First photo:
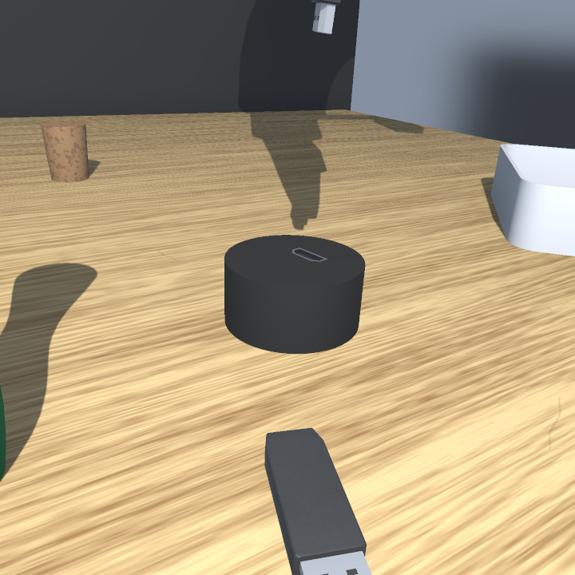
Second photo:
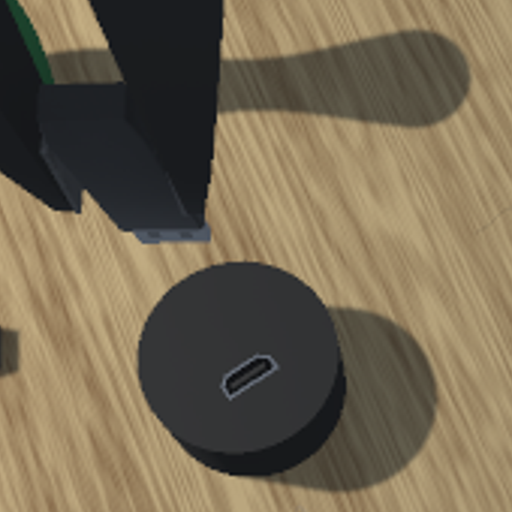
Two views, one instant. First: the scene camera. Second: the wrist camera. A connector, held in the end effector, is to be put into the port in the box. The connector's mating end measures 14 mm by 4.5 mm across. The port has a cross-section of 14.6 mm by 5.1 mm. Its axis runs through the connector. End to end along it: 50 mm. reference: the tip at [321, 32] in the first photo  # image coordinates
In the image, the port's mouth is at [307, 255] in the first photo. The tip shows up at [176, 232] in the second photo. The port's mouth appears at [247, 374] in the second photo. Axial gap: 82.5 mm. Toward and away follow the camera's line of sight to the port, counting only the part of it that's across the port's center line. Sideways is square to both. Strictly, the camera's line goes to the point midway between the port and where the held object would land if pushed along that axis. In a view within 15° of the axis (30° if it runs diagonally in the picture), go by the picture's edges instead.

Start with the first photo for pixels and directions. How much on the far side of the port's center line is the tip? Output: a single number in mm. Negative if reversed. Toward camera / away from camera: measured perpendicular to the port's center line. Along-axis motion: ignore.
0
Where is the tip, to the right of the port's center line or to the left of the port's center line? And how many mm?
0 mm
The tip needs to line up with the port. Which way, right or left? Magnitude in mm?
0 mm
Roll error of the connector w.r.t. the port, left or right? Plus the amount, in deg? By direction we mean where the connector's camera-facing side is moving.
Left, 35.5 degrees
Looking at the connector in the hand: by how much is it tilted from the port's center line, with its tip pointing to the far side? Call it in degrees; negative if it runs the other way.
2.0
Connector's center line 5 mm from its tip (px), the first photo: [323, 16]
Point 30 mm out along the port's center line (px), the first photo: [311, 182]
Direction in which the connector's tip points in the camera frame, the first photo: [-0.13, 0.89, 0.44]
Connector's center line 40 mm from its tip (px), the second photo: [104, 132]
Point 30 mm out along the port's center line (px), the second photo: [227, 333]
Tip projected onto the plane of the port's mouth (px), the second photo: [247, 374]
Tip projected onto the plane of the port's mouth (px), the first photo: [307, 255]
